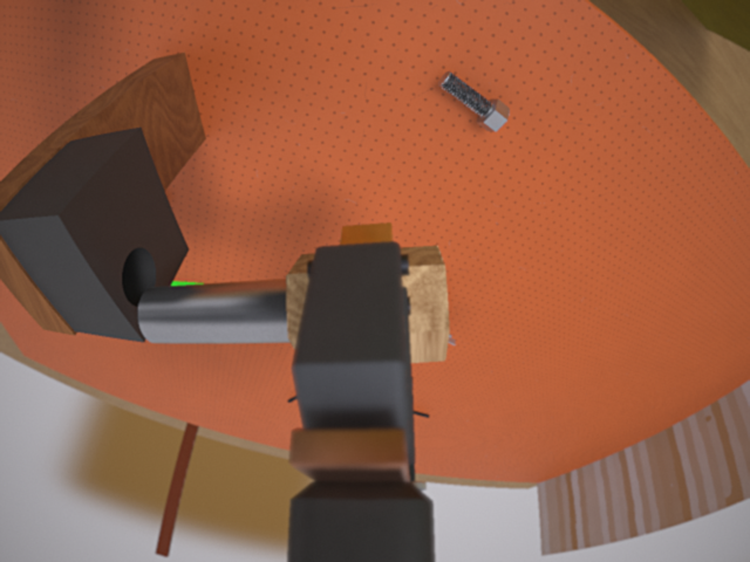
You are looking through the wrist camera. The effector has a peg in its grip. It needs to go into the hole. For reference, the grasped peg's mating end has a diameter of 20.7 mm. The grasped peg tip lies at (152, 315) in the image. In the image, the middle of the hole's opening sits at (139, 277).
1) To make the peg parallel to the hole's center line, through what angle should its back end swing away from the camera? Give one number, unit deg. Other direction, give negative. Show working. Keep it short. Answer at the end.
Tip at (152, 315)
50 mm back along its center line: (276, 311)
If it were straight, that would be at (278, 326)
The difference has a component of 1.5 px towards the camera
At about 0.9 px/mm, that's 1.5 / 0.9 = 1.7 mm
Its back end leans asin(1.7 / 50) = 2° that way, so its tip points away from the camera
=> 2
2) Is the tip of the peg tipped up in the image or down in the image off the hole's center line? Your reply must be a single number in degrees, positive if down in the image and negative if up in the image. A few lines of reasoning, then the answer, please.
Tip at (152, 315)
50 mm back along its center line: (276, 311)
If it were straight, that would be at (278, 326)
The difference has a component of 15.1 px up in the image
At about 3.08 px/mm, that's 15.1 / 3.08 = 4.9 mm
Its back end leans asin(4.9 / 50) = 6° that way, so its tip points down in the image
=> 6
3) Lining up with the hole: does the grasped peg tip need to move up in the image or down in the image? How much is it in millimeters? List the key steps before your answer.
Tip at (152, 315), hole at (139, 277)
Gap along the axis ≈ 11.6 mm
Pushed straight in, it lands at (129, 312)
Its miss has a component of 36.5 px down in the image
Scale that way ≈ 2.59 px/mm
Offset = 36.5 / 2.59 = 14.1 mm
=> up, 14.1 mm
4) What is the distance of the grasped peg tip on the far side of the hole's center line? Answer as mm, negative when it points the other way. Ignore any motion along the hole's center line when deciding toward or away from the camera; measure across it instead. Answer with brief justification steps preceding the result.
Tip at (152, 315), hole at (139, 277)
Gap along the axis ≈ 11.6 mm
Pushed straight in, it lands at (129, 312)
Its miss has a component of 8.2 px towards the camera
Scale that way ≈ 1.51 px/mm
Offset = 8.2 / 1.51 = 5.4 mm
=> -5.4
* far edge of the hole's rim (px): (155, 279)
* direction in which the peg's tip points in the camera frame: [-1.00, 0.06, 0.08]
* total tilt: 6 degrees
